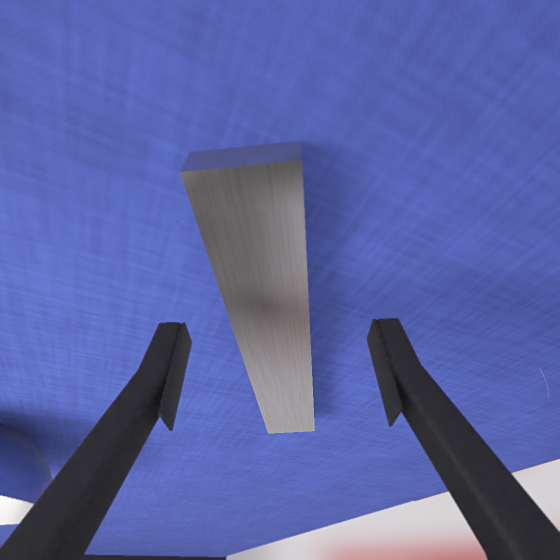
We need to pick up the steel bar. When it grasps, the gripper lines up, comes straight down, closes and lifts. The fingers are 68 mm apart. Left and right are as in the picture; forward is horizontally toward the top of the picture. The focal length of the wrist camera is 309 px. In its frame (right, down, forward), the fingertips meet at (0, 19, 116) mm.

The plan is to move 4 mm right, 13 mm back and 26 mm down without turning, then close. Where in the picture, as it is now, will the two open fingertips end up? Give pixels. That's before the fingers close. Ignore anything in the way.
(214, 302) and (359, 299)

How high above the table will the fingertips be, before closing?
11 mm

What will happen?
It swings in the fingers, since they grip too far from its center of mass.

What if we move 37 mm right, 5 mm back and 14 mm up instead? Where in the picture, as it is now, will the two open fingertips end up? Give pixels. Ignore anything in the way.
(287, 372) and (476, 368)

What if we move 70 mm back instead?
(215, 410) and (342, 407)

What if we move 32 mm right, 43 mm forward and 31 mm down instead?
(271, 184) and (463, 181)
